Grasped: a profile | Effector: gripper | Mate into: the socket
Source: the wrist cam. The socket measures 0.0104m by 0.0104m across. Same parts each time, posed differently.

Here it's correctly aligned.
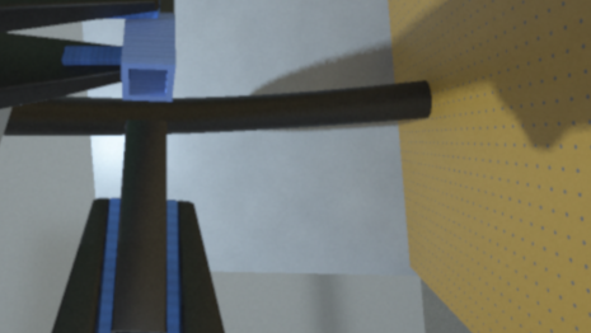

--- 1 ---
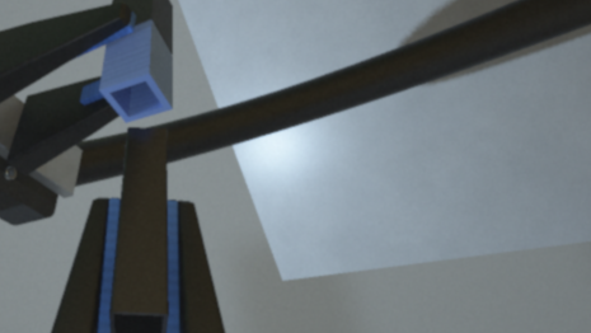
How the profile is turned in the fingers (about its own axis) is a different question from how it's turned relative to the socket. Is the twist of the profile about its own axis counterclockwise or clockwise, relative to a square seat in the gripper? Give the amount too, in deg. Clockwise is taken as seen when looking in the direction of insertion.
0 deg
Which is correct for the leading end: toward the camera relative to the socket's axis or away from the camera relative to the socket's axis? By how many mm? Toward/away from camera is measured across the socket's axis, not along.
4.9 mm away
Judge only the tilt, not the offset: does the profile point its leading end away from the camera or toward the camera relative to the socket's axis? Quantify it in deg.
10 deg away
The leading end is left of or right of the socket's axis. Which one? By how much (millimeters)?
3.2 mm right
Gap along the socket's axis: 9.9 mm

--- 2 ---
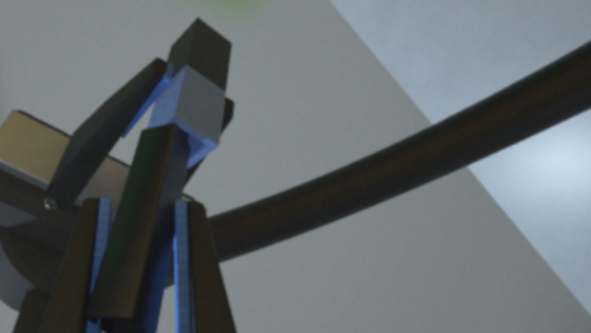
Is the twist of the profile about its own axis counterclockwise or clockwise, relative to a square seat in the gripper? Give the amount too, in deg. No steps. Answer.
29 deg counterclockwise
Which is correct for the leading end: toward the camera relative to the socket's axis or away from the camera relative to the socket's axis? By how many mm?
1.6 mm toward
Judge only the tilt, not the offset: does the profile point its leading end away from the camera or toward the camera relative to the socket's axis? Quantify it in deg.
0 deg
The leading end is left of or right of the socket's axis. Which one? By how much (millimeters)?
3.6 mm left
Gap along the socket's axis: 0.5 mm

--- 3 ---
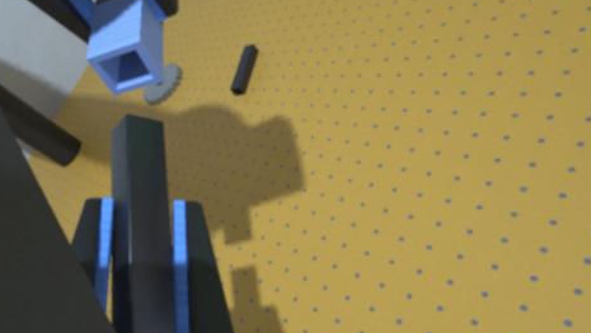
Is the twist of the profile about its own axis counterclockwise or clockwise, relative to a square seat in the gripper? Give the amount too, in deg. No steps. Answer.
25 deg clockwise
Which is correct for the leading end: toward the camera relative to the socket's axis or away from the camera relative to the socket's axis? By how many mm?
6.2 mm away
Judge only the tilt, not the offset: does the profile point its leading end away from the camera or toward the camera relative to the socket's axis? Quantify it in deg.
7 deg toward
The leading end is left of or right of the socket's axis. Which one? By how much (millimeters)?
3.7 mm right
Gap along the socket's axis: 12.9 mm

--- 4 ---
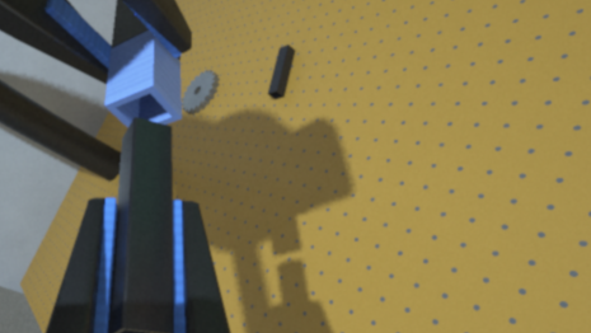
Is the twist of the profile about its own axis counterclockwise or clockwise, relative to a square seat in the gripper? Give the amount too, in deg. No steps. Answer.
19 deg clockwise
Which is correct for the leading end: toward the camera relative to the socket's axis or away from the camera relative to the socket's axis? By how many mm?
1.4 mm away
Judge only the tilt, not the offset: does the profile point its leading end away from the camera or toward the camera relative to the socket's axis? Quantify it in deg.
0 deg
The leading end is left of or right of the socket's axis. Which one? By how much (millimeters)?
0.9 mm right
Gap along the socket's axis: 5.6 mm
